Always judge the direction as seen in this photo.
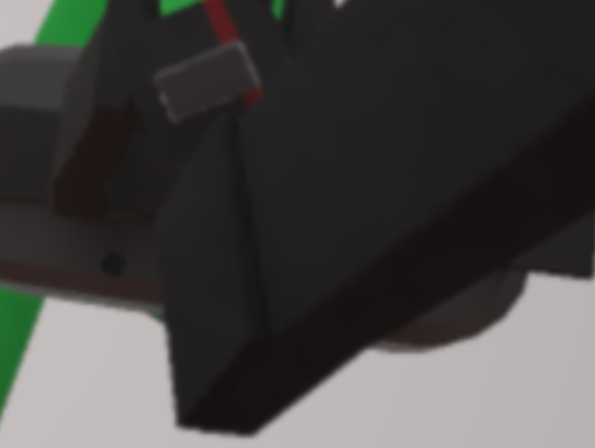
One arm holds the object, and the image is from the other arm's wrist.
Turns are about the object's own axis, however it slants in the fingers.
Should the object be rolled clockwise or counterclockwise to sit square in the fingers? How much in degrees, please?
29° clockwise
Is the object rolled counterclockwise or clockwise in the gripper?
counterclockwise
